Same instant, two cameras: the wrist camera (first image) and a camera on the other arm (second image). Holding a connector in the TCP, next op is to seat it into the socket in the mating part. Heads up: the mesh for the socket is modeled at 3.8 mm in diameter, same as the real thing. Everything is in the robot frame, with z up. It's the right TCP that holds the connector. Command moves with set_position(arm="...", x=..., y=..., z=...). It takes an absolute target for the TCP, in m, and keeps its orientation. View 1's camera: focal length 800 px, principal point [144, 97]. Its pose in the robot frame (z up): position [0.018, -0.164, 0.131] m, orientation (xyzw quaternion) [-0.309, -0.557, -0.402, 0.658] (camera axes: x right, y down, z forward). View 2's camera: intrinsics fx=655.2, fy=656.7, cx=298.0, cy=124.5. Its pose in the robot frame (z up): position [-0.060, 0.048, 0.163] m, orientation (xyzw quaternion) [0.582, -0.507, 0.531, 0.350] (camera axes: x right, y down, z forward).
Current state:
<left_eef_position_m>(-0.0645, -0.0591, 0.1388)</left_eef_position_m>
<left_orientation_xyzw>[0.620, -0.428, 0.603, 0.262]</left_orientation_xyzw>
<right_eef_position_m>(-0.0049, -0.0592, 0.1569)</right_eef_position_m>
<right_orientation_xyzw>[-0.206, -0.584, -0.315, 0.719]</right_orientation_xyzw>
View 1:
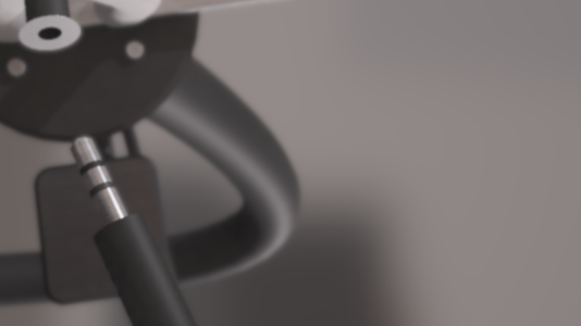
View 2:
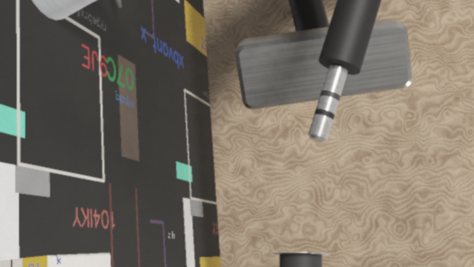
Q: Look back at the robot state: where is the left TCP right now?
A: (-0.0645, -0.0591, 0.1388)
